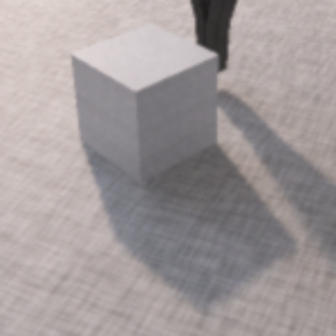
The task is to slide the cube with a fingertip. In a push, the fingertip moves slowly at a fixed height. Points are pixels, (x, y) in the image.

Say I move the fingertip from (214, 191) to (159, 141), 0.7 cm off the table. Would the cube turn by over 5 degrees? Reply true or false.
false
